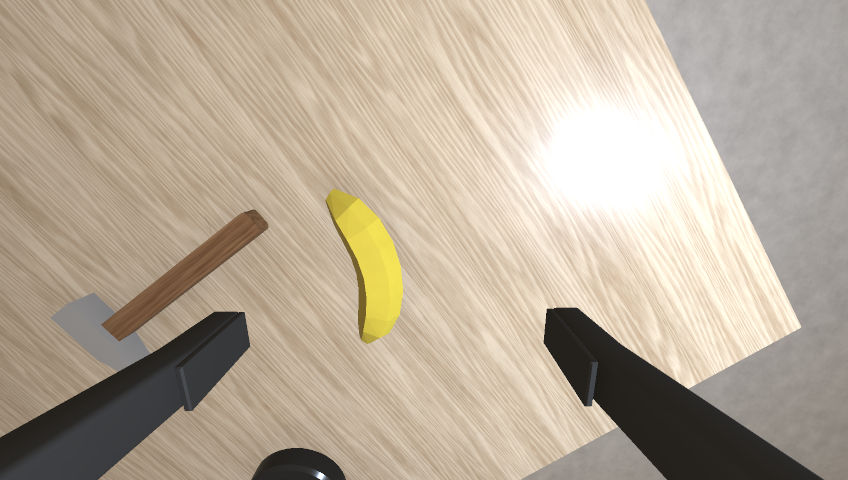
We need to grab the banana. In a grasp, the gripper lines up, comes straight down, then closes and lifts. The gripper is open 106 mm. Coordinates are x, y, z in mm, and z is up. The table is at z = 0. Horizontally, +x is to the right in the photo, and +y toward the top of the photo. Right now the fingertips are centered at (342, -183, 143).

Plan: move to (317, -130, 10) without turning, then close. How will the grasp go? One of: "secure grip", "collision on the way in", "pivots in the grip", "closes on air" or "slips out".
closes on air

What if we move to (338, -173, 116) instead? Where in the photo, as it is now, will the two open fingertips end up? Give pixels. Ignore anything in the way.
(268, 274) and (514, 271)

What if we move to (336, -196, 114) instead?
(272, 321) and (506, 318)
